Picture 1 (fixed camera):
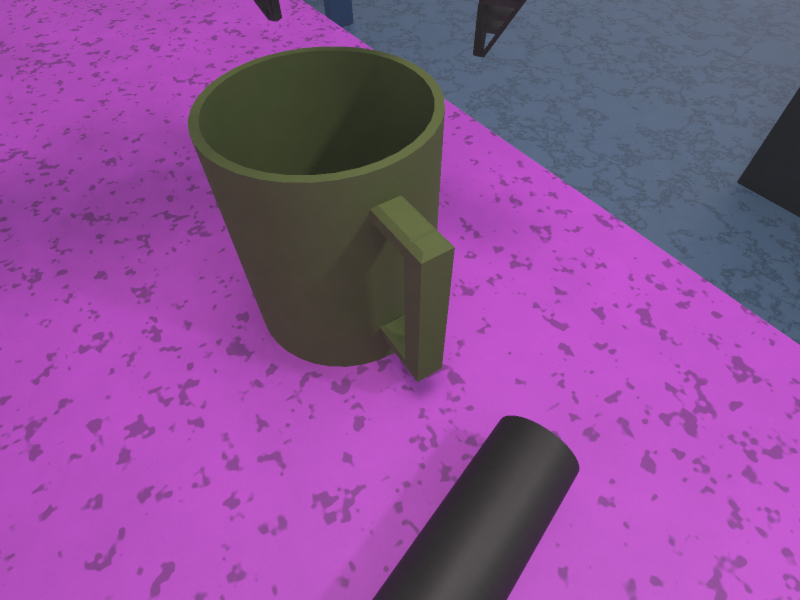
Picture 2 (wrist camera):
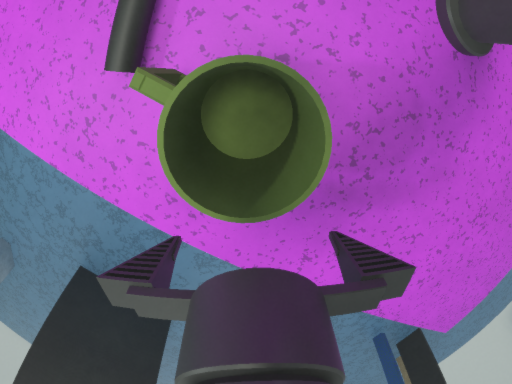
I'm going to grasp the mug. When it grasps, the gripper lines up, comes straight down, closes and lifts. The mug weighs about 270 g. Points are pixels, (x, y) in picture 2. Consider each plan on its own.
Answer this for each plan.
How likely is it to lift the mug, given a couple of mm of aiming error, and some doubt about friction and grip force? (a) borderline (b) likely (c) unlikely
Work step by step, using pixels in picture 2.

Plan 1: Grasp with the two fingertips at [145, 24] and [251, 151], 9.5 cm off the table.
Way in: clear.
The fingers overlap it by 0.8 cm from their tips.
Width at the pads: 0.3 cm
Once gripped, the pads press on it about 5° from head-on.
Weight: about 270 g
Center of mass: [238, 119], 3.6 cm horizontally from the middle of where it's gripped
The pads can hold that.
Answer: b

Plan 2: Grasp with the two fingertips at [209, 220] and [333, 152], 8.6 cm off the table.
Way in: clear.
The fingers overlap it by 1.7 cm from their tips.
They meet a corner or a slope.
That's too steep for friction to hold.
Answer: c
